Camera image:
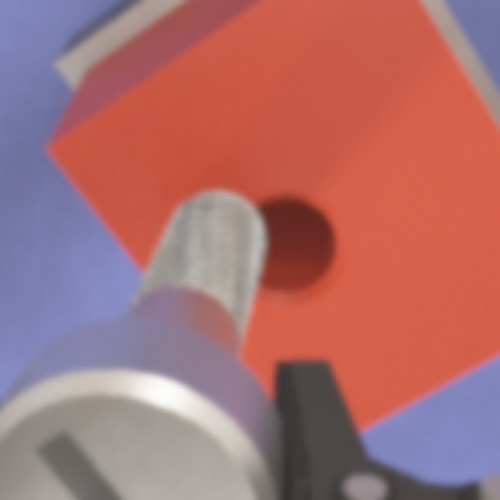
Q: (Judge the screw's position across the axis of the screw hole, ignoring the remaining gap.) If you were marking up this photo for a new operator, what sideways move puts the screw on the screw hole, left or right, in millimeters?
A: Right, 13.8 mm

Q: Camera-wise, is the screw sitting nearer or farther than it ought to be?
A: nearer

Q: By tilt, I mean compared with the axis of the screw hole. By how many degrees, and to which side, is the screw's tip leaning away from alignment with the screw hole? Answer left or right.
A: 6 degrees, right

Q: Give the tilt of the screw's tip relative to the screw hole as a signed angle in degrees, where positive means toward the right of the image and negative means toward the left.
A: +6°

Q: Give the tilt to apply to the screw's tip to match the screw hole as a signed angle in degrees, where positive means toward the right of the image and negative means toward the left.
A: -6°

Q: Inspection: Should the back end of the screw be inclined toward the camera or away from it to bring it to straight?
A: The back end should be inclined 3° away from the camera.

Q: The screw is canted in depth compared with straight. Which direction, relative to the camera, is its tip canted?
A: Away from the camera

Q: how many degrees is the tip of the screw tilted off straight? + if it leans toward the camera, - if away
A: -3°
